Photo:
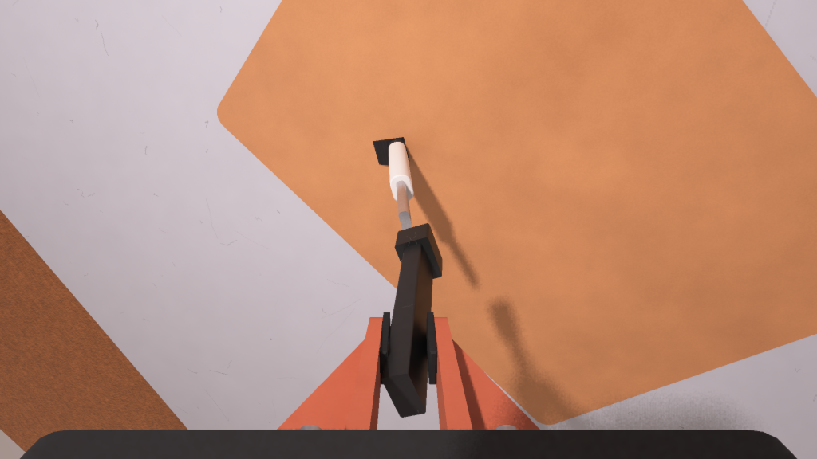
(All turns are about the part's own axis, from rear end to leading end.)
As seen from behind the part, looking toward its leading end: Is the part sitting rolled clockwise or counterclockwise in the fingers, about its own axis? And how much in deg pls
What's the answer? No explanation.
19° counterclockwise
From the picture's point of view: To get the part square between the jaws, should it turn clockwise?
Yes
